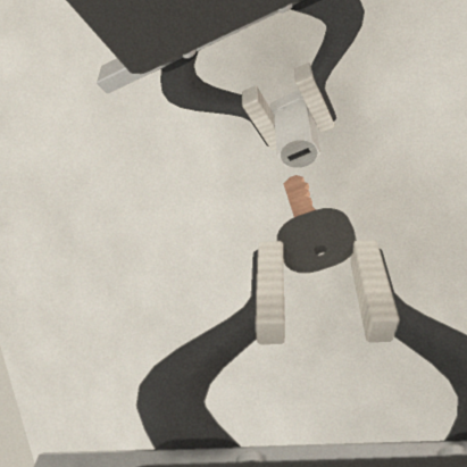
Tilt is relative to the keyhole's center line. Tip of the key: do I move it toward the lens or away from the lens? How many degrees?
Toward the lens, 14°

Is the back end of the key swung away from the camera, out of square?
No

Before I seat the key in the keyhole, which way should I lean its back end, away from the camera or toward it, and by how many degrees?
Away from the camera, by 14 degrees.

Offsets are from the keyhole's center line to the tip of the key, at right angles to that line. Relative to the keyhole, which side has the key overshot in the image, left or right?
Left

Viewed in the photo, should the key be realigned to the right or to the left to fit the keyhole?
Right

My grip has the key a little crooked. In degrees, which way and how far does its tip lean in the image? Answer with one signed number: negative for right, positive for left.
8°

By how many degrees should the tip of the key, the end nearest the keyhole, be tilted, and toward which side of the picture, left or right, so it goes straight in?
8° to the right

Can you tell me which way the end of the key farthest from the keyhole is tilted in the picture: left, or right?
Right

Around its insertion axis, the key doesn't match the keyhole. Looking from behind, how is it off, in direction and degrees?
Clockwise by 14°

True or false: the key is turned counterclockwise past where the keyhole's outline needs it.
False

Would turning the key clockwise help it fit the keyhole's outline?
No.

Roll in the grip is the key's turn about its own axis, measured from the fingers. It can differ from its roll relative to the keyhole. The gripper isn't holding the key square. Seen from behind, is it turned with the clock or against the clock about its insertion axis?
It's turned against the clock.

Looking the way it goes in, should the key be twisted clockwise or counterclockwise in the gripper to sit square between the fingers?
It should be twisted clockwise in the gripper.
